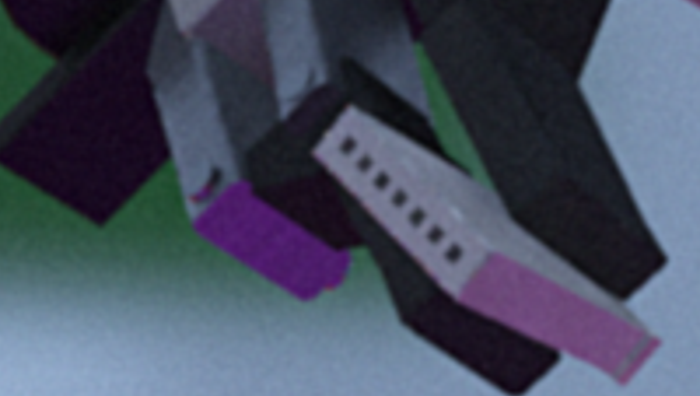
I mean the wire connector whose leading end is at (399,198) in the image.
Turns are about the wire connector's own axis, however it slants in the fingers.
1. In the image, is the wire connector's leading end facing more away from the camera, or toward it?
toward

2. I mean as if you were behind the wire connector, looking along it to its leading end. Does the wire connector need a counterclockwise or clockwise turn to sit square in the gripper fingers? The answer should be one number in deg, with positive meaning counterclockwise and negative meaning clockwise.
9

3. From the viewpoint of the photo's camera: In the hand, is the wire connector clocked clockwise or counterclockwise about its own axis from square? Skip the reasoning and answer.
counterclockwise

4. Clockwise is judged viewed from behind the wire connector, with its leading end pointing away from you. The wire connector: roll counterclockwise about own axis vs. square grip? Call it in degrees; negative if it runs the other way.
-9
